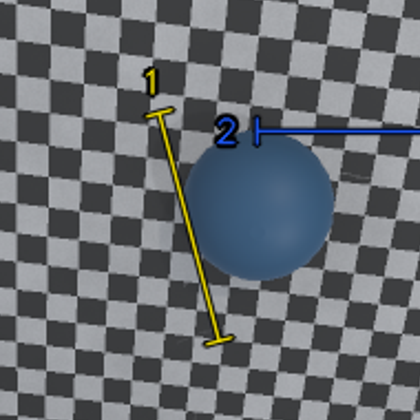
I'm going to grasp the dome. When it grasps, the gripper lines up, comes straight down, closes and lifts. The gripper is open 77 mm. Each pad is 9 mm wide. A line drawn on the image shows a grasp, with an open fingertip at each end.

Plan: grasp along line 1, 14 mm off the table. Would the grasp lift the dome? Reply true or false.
false
